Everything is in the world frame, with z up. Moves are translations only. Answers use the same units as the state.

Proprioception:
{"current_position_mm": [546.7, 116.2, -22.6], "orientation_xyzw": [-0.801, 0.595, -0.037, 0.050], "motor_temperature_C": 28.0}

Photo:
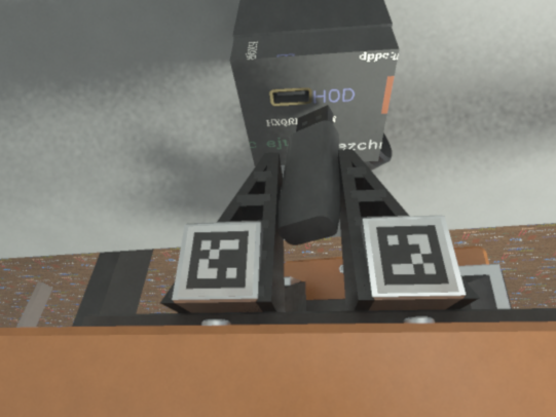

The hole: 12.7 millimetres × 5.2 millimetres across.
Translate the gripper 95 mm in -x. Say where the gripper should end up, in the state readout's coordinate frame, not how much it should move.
[451.7, 116.2, -22.6]
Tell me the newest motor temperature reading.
28.0 C
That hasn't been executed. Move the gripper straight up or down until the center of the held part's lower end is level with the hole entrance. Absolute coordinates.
[546.7, 116.2, -27.5]
